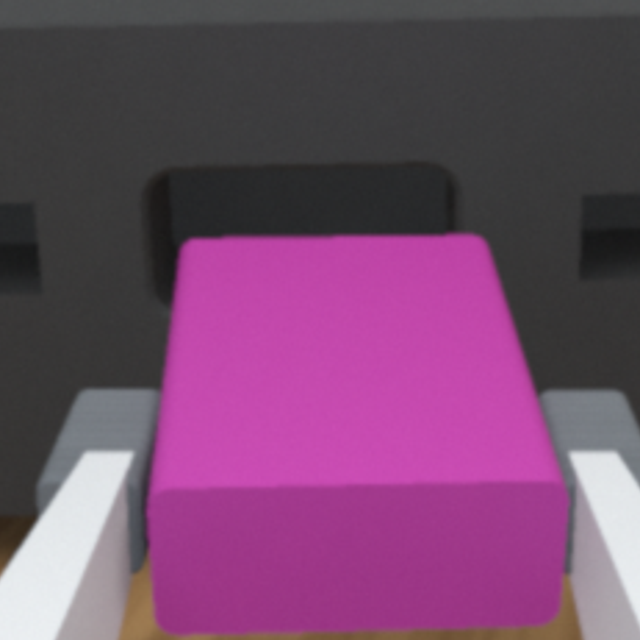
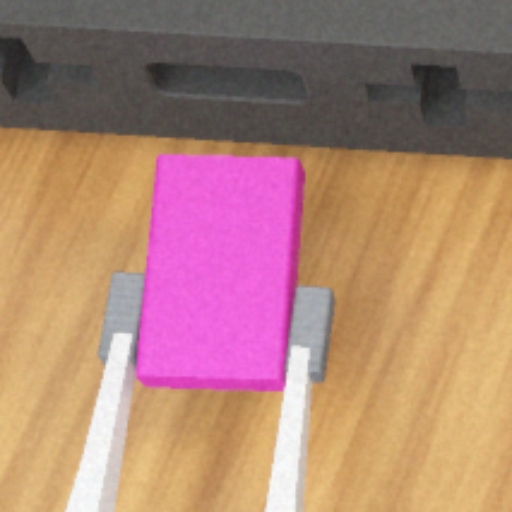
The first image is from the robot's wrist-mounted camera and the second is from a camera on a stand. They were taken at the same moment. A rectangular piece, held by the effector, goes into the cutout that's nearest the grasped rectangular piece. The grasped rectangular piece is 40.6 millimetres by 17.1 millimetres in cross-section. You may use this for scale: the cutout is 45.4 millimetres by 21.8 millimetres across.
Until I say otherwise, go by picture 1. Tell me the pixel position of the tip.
(335,297)
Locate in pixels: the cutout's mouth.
(303,243)
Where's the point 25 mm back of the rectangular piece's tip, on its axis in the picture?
(342,383)
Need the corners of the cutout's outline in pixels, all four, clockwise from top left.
(144,174), (456,167), (456,310), (154,316)
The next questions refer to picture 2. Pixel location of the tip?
(231,164)
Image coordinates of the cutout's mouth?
(227,84)
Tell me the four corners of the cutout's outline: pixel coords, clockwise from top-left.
(143,63), (299,72), (309,104), (158,94)
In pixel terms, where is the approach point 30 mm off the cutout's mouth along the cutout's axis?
(211,180)
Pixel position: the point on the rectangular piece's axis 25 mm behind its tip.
(224,250)
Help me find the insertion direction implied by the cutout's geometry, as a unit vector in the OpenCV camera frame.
[0.08, -0.89, 0.44]
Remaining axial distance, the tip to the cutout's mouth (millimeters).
25 mm
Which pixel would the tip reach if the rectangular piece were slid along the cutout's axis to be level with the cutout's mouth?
(244,85)
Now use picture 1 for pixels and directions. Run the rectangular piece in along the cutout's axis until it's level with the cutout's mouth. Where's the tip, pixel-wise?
(336,245)
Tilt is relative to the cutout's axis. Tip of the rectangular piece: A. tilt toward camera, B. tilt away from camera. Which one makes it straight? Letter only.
B
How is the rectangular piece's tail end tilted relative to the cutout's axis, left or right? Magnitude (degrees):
3 degrees right
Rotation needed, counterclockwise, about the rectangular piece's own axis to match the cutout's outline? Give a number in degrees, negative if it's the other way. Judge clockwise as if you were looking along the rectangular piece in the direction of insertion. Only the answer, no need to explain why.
1
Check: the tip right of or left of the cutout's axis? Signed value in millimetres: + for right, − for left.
5
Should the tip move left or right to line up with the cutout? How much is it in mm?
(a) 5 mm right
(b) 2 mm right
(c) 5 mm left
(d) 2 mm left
c
